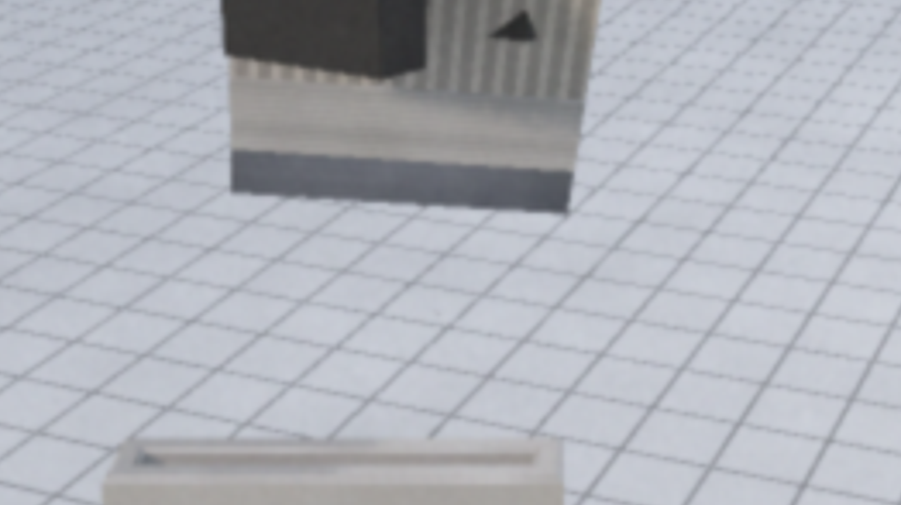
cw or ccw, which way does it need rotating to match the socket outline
cw
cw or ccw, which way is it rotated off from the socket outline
ccw
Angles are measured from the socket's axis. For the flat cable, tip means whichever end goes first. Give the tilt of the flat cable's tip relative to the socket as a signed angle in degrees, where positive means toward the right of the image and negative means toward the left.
-3°
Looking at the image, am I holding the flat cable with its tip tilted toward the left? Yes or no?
Yes
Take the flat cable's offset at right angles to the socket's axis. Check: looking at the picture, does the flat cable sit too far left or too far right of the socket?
Too far right
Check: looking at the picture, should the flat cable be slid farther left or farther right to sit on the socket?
Farther left
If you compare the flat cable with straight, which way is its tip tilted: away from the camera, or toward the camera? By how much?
Away from the camera, 29 degrees
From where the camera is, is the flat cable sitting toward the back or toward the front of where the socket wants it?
back
